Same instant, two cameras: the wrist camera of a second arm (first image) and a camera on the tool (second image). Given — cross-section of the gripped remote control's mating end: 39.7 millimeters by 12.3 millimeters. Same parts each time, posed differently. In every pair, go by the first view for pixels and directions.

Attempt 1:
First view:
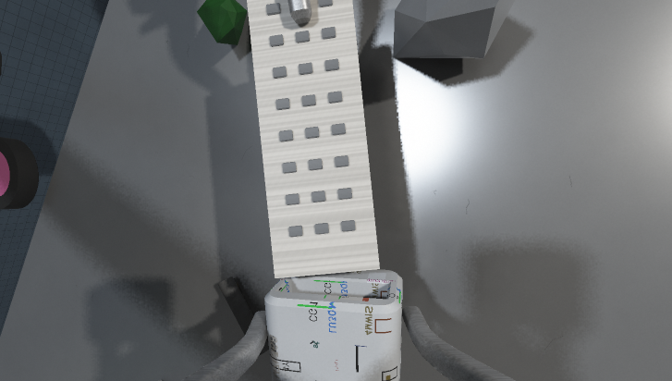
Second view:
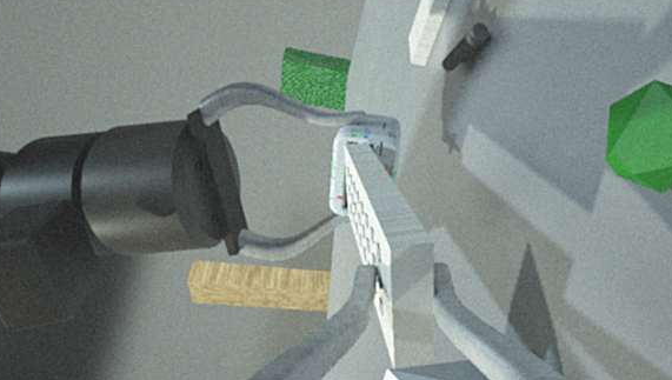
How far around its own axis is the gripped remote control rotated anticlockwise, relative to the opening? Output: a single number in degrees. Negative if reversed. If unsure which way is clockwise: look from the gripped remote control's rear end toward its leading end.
8
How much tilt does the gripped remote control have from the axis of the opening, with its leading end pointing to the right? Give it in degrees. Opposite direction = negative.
4
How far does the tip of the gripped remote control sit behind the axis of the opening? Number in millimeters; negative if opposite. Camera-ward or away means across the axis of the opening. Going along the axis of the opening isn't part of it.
1
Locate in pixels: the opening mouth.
[334, 286]

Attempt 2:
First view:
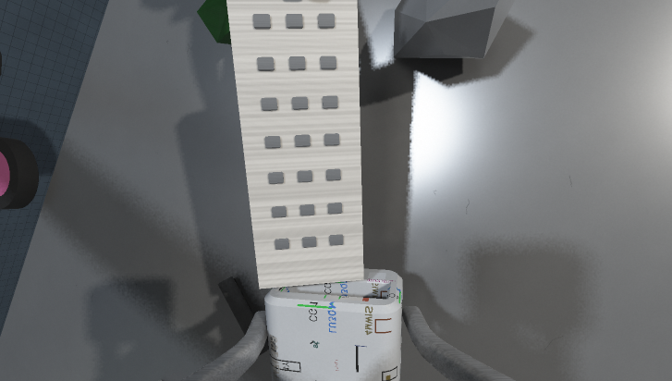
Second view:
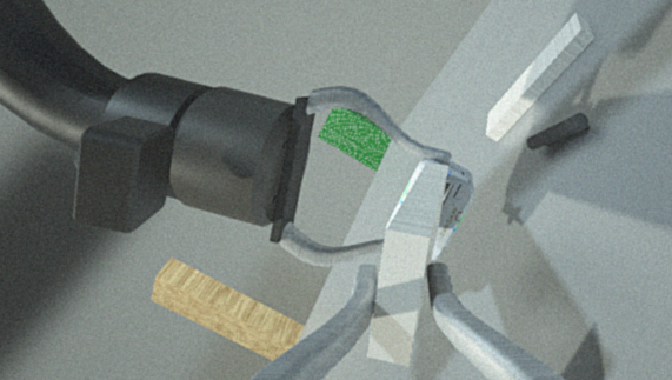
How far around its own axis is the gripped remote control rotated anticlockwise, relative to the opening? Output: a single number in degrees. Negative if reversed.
18
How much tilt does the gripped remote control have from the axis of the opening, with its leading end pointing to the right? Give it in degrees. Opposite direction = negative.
1
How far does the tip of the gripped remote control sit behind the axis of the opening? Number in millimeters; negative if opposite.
3
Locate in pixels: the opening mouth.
[334, 286]

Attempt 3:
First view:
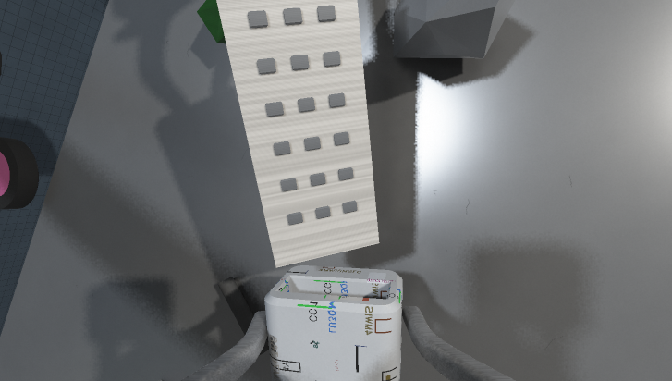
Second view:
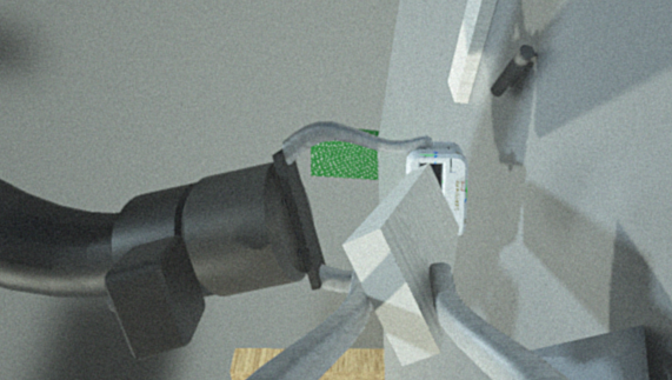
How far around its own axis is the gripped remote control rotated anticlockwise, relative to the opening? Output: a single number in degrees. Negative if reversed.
27
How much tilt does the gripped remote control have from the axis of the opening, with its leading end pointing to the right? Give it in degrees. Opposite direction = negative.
6
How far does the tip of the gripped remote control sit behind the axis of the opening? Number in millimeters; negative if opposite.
2
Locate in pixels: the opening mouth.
[334, 286]

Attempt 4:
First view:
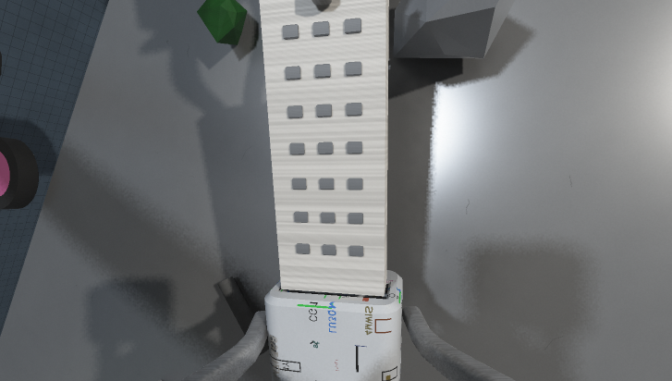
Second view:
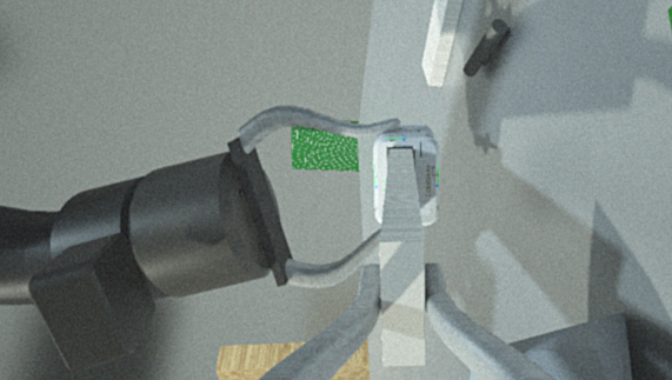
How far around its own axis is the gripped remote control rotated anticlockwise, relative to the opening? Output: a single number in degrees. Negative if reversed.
0
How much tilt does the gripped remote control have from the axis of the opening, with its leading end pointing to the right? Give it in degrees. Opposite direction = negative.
0
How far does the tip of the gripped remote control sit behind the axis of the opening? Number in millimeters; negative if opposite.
0
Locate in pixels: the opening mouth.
[334, 286]

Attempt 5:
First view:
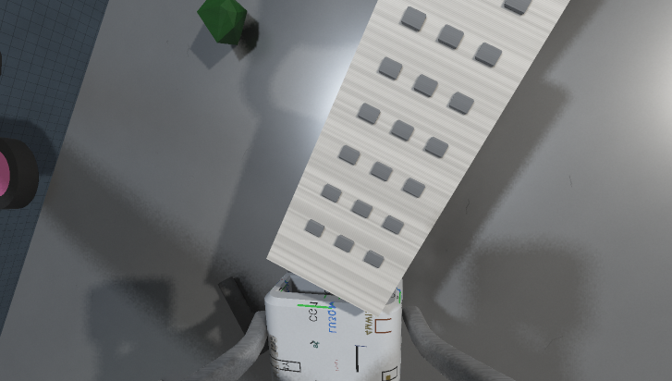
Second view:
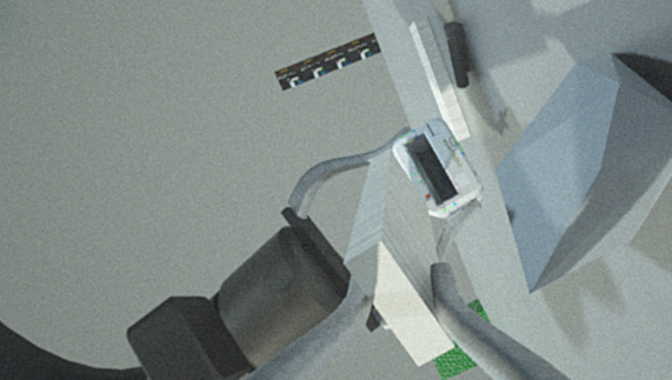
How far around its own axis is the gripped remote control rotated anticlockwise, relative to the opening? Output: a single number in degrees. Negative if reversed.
1
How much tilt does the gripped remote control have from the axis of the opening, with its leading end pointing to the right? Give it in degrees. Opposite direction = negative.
-26
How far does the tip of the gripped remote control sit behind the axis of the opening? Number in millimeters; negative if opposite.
-18
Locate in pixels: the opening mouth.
[334, 286]
